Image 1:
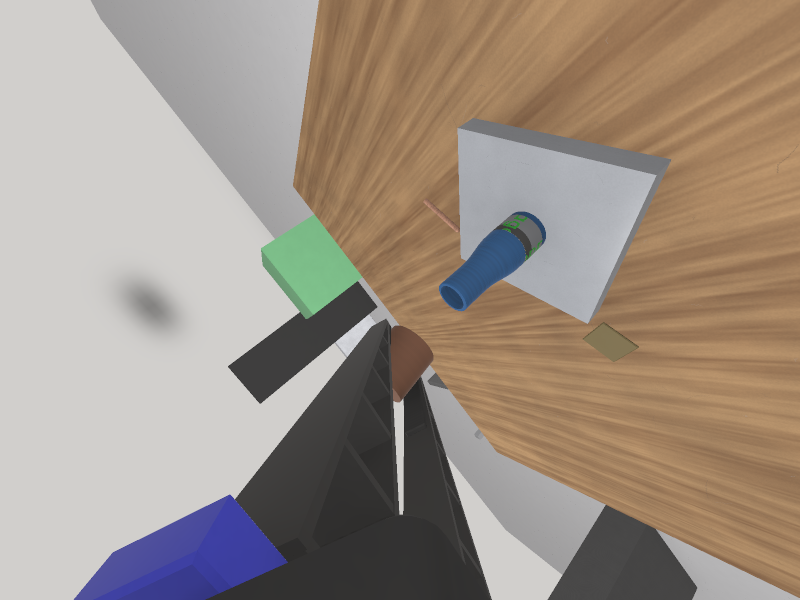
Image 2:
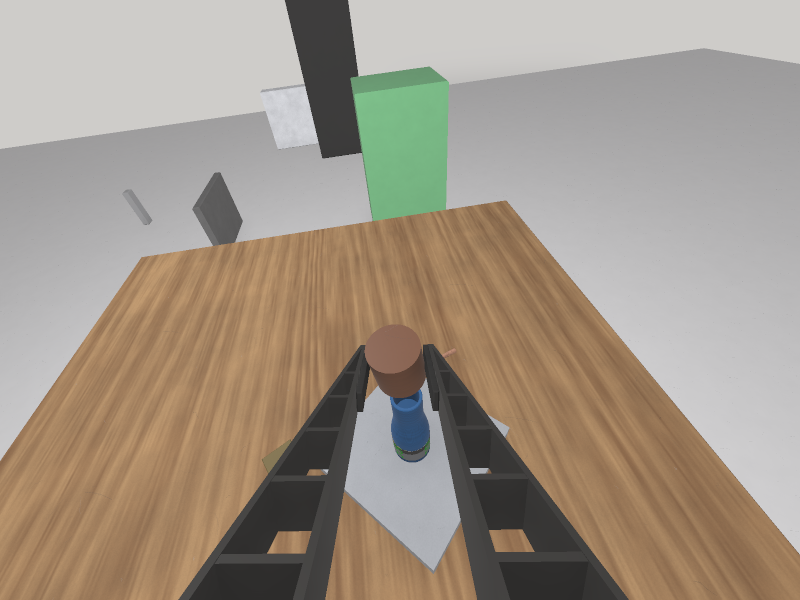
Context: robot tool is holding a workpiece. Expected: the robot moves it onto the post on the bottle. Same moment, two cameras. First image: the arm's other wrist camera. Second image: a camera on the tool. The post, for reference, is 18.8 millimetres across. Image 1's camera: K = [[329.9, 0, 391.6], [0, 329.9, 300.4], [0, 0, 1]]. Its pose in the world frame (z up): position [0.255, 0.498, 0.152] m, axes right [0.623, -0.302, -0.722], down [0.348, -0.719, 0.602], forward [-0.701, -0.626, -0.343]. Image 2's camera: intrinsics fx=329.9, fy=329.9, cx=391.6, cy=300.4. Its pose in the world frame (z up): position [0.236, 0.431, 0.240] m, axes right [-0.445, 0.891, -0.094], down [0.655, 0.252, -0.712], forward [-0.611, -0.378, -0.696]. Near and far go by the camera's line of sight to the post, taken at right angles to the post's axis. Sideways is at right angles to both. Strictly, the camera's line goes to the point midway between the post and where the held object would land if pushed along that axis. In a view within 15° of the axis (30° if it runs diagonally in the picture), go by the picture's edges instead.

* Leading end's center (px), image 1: [412, 343]
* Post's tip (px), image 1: [451, 297]
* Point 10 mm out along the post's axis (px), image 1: [439, 309]
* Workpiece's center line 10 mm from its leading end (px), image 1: [399, 359]
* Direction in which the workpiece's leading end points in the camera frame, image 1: [0.63, -0.66, 0.41]
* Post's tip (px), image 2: [406, 395]
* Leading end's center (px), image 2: [401, 374]
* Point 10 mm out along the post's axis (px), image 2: [404, 386]
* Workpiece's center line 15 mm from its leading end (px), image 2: [396, 358]
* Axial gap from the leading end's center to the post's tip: 35.7 mm
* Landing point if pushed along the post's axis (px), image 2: [405, 410]
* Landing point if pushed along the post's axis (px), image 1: [462, 298]

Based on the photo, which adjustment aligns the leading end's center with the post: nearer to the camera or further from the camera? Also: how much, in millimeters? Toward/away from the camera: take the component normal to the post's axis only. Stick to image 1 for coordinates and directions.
Further, 7.8 mm

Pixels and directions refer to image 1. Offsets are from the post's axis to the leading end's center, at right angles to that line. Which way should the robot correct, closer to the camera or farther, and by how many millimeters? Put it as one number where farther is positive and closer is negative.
+7.8 mm
